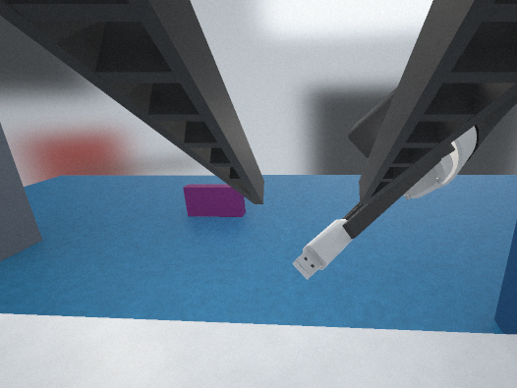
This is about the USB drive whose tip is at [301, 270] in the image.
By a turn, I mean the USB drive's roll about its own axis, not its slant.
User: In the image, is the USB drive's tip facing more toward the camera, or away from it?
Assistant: Toward
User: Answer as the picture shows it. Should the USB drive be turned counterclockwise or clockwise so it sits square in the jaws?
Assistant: Clockwise
